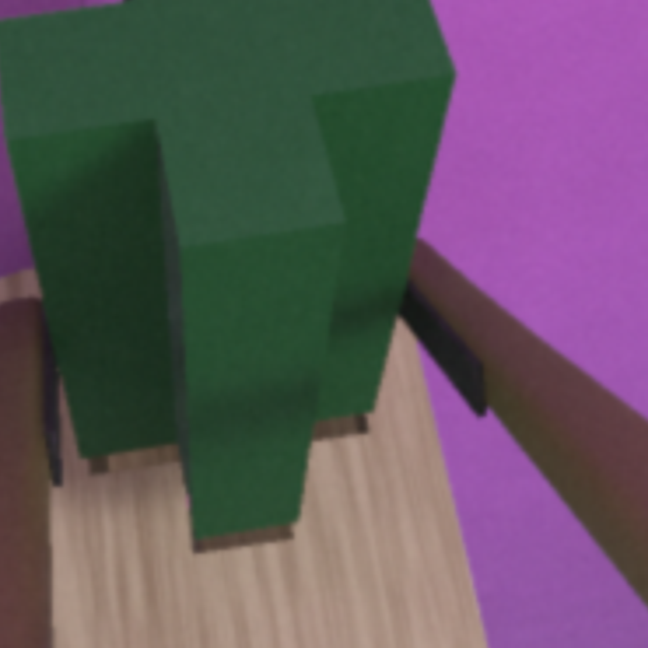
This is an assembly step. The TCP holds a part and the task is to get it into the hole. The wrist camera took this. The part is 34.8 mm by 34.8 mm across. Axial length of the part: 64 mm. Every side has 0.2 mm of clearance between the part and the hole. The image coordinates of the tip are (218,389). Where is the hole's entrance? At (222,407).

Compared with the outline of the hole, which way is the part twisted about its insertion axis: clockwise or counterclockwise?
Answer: It's twisted counterclockwise.
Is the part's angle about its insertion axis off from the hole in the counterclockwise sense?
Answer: Yes.
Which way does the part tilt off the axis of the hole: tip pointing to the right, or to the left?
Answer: left
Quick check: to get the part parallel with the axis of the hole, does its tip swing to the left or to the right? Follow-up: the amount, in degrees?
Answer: right, 5°
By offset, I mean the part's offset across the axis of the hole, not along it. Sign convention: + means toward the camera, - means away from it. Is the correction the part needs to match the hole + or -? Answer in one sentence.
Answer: The correction is -.
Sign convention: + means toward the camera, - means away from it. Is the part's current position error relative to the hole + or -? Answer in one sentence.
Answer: The error is +.
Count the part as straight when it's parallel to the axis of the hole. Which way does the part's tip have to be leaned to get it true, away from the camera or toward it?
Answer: Away
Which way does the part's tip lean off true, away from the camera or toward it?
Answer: Toward
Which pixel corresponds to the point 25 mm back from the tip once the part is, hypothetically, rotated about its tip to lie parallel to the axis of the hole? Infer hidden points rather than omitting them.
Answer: (199,305)
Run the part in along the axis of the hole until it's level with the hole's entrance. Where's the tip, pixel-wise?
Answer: (225,418)
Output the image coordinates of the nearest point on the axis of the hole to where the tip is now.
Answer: (215,377)
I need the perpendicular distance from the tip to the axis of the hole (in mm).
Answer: 1.5 mm
